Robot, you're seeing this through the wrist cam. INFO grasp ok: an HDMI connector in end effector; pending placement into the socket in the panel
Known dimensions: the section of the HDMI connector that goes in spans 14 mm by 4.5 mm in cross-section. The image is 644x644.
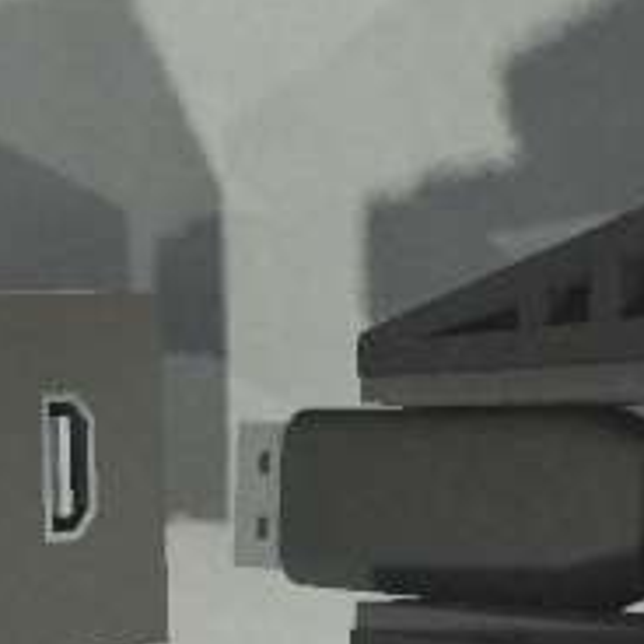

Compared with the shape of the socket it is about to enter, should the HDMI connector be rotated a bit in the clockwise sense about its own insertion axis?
No
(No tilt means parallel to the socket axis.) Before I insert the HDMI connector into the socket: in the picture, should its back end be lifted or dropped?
Dropped
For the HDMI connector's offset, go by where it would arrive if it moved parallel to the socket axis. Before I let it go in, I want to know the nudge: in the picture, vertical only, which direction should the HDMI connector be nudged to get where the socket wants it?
Up
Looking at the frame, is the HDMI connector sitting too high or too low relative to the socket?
Too low
